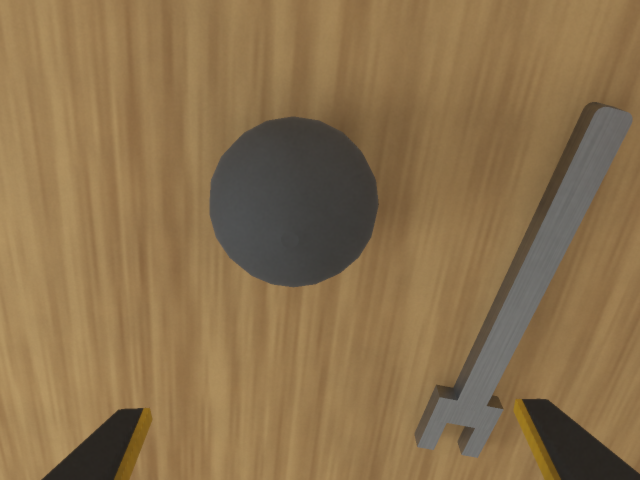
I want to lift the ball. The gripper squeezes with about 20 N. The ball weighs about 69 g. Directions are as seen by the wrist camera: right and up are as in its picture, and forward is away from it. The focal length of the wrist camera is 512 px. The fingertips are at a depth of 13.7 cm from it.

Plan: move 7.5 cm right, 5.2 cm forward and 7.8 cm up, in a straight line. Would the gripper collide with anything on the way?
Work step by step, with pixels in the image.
Path of the gripper's tip: (331, 408) to (531, 150)
Height above the table: 9.9 cm to 1.8 cm
After 5.9 cm, a finger hits the ball at (290, 259).
Answer: Yes
